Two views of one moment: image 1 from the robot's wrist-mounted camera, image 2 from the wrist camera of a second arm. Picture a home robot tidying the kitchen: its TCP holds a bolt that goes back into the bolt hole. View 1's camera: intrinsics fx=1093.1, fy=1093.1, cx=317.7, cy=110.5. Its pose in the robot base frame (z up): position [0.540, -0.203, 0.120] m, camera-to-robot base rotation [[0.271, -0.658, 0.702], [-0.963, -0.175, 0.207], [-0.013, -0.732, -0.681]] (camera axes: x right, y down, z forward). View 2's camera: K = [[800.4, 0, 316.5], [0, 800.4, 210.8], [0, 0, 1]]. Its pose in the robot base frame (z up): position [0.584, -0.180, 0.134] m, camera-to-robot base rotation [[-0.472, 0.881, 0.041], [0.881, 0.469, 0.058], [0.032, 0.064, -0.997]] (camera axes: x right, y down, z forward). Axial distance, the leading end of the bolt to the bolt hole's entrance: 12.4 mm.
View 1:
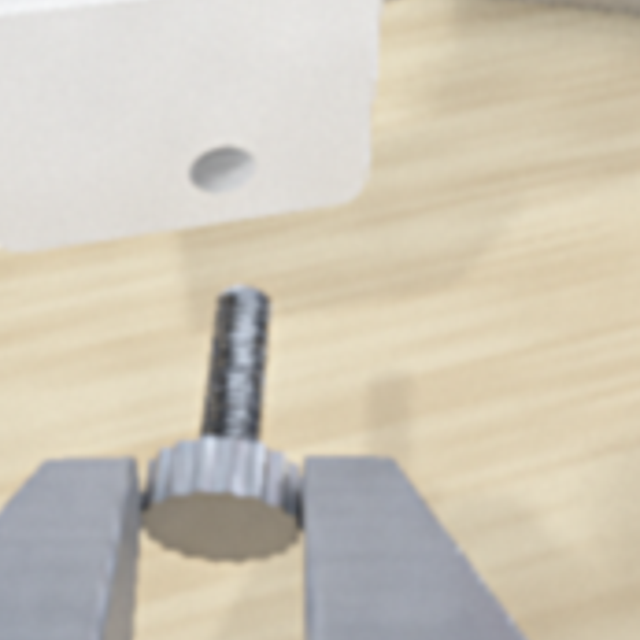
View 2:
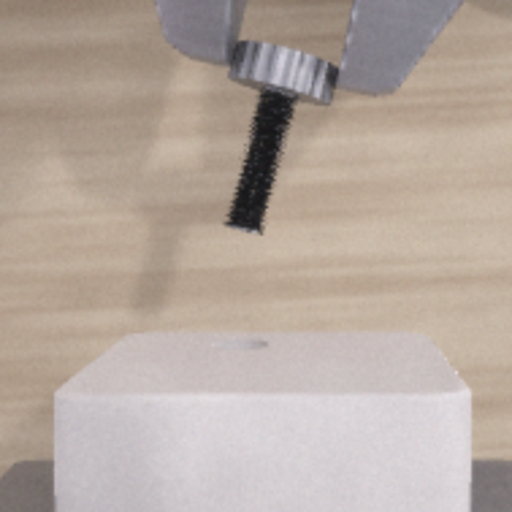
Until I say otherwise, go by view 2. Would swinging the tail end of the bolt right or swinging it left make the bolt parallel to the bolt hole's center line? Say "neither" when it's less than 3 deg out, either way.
left
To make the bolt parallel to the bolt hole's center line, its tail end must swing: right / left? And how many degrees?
left, 15 deg
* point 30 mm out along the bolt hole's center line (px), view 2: x=239, y=69
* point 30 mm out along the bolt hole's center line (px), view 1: x=286, y=469
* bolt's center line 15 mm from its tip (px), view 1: x=227, y=462
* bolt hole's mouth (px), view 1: x=222, y=170
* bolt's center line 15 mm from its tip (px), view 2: x=277, y=101
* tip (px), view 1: x=244, y=301
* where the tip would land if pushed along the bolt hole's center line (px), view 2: x=243, y=338
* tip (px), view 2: x=243, y=229
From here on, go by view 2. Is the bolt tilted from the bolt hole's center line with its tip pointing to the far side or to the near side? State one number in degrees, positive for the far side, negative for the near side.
1
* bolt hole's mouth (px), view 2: x=239, y=344
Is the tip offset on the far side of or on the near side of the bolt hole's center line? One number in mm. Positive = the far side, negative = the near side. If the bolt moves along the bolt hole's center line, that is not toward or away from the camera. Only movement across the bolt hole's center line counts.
3.3
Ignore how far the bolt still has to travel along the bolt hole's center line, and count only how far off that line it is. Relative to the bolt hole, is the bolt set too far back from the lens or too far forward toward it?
Too far back from the lens, 3.3 mm.
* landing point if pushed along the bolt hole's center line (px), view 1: x=222, y=194
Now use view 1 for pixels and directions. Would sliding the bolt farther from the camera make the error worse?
Yes
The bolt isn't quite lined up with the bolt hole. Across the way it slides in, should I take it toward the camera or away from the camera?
toward
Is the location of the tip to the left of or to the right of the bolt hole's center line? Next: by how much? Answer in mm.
left, 0.5 mm
